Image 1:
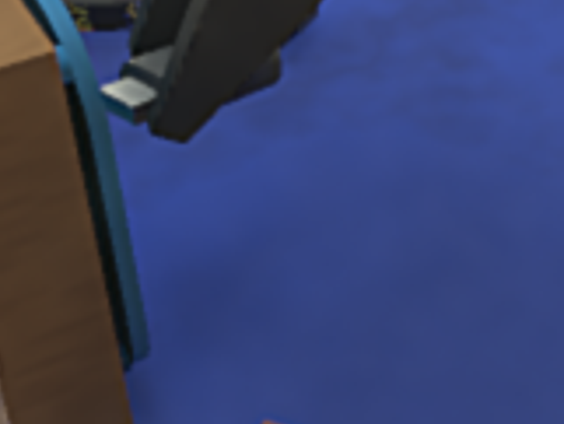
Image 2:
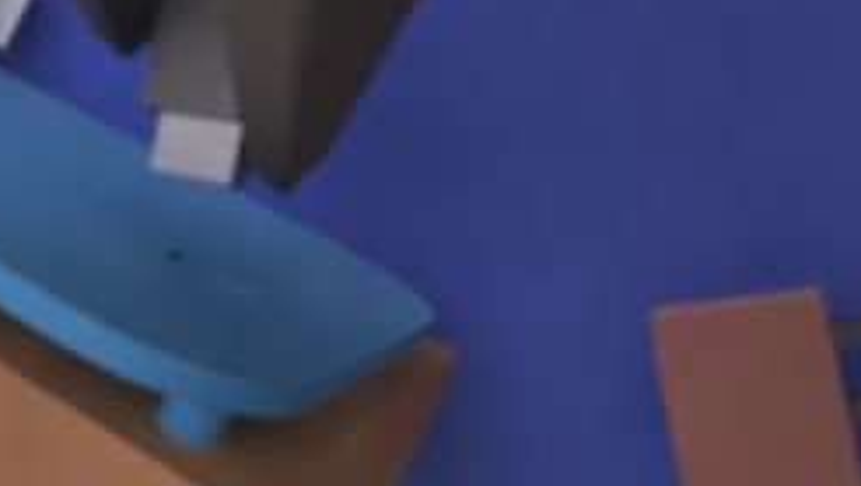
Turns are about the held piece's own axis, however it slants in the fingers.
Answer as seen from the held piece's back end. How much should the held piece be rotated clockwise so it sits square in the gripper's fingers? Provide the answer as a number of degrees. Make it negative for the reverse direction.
-11
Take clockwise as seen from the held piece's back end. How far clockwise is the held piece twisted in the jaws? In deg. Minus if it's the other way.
11
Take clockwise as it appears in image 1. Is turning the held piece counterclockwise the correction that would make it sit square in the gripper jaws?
No
